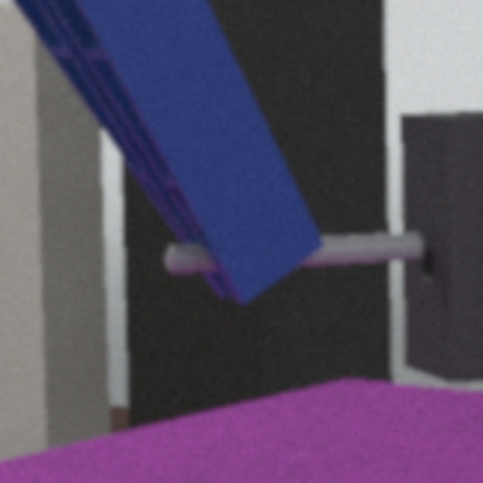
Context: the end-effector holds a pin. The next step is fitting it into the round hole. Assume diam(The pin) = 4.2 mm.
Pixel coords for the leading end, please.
(420, 245)
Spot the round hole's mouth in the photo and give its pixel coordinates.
(426, 263)
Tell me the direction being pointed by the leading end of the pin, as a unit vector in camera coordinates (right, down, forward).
[0.97, -0.05, 0.22]
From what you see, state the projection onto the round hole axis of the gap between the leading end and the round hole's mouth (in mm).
1.0
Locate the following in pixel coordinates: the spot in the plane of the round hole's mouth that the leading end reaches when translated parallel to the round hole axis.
(426, 245)
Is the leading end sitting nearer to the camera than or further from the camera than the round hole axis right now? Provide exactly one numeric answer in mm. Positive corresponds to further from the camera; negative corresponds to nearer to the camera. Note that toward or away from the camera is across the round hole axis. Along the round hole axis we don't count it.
-0.6
